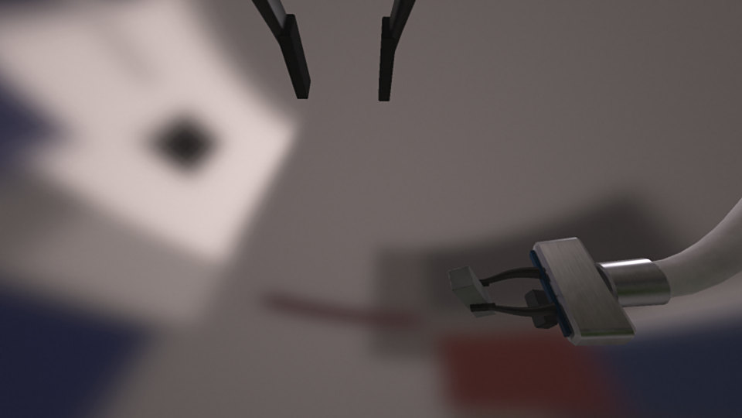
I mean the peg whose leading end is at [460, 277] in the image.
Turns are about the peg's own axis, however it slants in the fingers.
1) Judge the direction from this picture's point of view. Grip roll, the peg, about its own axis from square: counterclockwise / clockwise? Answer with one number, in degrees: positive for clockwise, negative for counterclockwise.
-2.2
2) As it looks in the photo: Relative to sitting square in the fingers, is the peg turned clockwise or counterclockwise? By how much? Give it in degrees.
counterclockwise, 2.2 degrees
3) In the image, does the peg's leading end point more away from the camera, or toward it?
toward
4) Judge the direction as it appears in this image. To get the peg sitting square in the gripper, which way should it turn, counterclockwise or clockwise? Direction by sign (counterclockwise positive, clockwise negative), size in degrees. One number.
-2.2
